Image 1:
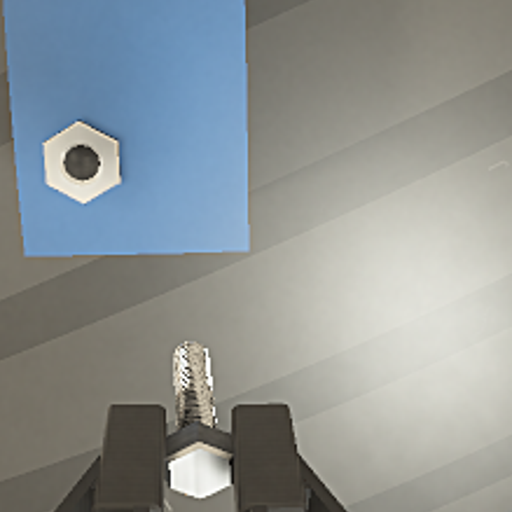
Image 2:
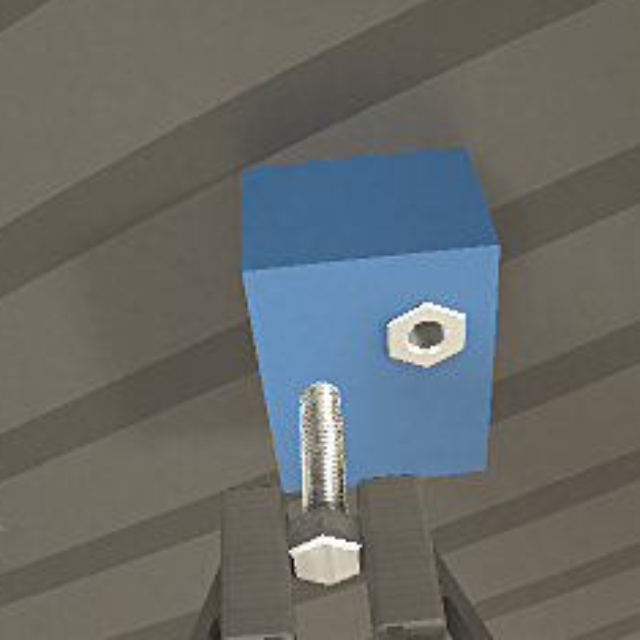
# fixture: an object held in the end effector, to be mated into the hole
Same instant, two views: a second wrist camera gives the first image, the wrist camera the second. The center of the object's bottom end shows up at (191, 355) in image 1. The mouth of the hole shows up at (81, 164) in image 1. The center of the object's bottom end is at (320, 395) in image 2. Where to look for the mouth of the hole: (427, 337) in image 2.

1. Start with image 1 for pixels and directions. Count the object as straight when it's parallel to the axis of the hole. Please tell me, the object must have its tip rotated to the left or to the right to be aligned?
To the right.
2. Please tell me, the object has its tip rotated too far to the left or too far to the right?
Too far to the left.
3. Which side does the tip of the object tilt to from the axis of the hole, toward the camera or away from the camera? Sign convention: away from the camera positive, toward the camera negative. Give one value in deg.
-2
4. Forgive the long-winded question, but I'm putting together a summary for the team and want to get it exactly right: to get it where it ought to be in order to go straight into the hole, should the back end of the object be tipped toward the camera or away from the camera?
Toward
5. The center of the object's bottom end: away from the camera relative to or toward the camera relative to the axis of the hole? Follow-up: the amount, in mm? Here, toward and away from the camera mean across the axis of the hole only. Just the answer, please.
19.1 mm away
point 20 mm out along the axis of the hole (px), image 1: (66, 196)
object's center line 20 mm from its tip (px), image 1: (196, 427)
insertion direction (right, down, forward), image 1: [0.00, -0.25, 0.97]
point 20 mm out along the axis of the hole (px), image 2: (443, 414)
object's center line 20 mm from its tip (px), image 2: (324, 499)
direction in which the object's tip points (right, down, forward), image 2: [-0.05, -0.65, 0.76]
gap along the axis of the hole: 34.4 mm
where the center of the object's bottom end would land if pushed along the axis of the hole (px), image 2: (306, 251)
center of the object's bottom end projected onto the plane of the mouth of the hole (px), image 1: (191, 273)
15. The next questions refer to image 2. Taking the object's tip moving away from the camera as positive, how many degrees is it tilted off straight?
3°
